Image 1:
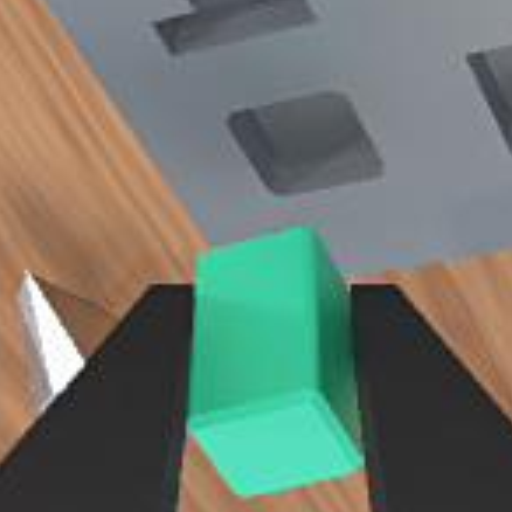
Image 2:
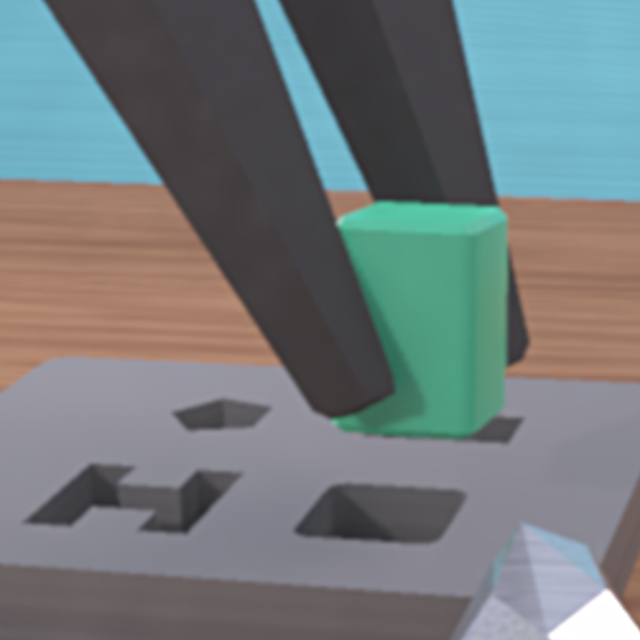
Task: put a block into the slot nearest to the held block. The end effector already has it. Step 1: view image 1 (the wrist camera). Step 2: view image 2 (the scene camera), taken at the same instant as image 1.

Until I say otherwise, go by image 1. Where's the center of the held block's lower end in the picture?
[275, 271]
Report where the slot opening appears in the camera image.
[306, 145]
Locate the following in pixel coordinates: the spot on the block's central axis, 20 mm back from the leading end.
[275, 442]
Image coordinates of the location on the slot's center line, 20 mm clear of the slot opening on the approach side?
[290, 295]
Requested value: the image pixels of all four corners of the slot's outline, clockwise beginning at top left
[220, 115], [342, 87], [390, 175], [272, 199]
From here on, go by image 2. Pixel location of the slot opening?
[382, 512]
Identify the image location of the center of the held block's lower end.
[420, 422]
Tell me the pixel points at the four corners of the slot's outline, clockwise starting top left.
[332, 482], [472, 490], [436, 545], [287, 536]
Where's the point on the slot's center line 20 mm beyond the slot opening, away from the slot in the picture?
[374, 328]
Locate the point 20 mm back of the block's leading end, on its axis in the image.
[421, 222]
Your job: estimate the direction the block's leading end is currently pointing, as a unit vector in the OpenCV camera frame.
[-0.01, 0.97, 0.23]
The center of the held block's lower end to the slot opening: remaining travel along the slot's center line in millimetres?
12.1 mm
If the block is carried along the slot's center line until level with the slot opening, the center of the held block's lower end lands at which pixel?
[424, 534]
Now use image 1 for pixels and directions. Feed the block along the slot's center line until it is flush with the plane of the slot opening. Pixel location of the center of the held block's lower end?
[285, 185]
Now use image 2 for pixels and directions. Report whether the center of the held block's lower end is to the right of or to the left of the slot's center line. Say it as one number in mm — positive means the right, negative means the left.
4.2
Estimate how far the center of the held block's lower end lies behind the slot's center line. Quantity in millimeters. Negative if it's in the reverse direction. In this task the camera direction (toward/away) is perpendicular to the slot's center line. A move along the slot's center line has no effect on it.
-6.7
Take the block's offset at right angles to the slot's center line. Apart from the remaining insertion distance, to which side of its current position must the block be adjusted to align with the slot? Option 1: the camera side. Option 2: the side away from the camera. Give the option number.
2
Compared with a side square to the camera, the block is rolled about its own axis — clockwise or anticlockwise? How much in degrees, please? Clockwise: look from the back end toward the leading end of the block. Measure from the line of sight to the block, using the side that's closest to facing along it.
clockwise, 16.2°
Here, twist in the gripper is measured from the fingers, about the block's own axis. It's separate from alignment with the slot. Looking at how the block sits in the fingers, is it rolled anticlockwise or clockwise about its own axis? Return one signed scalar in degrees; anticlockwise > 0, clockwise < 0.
21.7
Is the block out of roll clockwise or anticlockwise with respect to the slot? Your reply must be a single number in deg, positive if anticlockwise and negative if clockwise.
-1.8
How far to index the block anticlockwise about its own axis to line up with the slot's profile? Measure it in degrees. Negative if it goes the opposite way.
1.8
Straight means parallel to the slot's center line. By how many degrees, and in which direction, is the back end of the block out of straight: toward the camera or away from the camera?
5.9°, away from the camera
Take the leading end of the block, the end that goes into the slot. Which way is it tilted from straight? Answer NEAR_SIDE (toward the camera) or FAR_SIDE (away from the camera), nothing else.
NEAR_SIDE
